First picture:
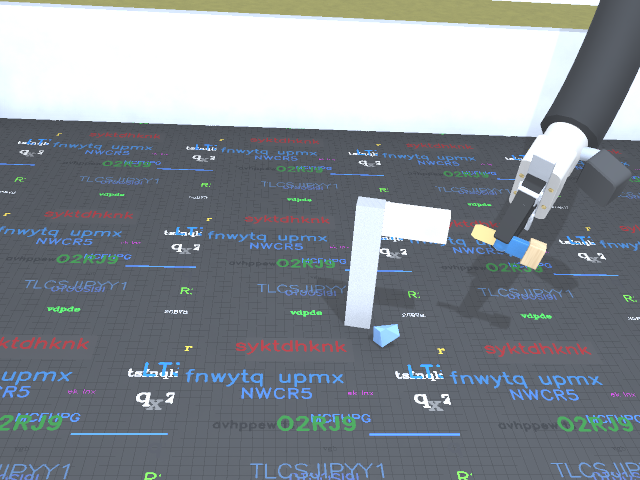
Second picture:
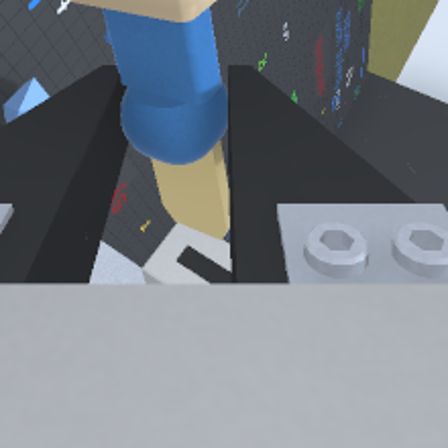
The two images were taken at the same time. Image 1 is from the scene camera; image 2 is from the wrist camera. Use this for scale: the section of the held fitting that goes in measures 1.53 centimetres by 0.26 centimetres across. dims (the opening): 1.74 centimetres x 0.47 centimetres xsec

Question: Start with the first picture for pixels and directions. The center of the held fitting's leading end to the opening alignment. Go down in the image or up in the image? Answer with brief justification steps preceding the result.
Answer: Tip at [473, 229], opening at [448, 227]
Gap along the axis ≈ 23.4 mm
Pushed straight in, it lands at [448, 226]
Its miss has a component of 0.9 px up in the image
Scale that way ≈ 1.05 px/mm
Offset = 0.9 / 1.05 = 0.9 mm
Answer: down
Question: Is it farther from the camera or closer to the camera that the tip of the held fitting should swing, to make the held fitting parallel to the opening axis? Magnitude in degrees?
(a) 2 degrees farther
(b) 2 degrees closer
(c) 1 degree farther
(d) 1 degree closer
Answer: b
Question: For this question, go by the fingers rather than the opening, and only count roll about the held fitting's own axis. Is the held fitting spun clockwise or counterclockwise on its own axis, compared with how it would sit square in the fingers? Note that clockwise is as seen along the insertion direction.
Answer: clockwise
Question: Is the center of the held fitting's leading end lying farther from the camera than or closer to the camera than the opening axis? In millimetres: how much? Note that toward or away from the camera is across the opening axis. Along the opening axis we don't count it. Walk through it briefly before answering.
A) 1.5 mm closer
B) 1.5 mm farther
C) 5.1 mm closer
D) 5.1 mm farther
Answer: The first picture: tip at [473, 229], opening at [448, 227]
The second picture: tip at [200, 227], opening at [211, 272]
Let g be the gap along the axis, d the offset away from the first picture's camera, and s the offset downward in the first picture
s ≈ -0.9 mm
In the first picture it looks 23.3 mm out along the axis: 1.0 g - 0.07 d = 23.3
In the second picture it looks -1.1 mm across the axis (right is positive): -0.95 d - 0.32 s = -1.1
Solving: g = 23.4 mm, d = 1.5 mm
Answer: B
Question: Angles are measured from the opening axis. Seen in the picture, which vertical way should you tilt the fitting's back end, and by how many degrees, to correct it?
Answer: Up, 15°
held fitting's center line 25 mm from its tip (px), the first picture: [498, 239]
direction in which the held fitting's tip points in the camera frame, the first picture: [-0.92, -0.38, 0.13]
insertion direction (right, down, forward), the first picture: [-0.99, -0.13, 0.11]
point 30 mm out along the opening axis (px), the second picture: [202, 203]
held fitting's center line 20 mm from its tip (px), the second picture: [184, 150]
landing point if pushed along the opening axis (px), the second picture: [207, 278]
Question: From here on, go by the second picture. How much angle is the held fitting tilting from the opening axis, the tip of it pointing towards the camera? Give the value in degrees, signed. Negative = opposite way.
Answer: 15
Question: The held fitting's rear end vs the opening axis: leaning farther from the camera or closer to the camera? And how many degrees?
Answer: 15 degrees farther
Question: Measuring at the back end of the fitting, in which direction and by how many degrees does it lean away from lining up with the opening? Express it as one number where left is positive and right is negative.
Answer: +3°
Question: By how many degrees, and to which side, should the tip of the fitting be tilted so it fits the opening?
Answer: 3° to the left
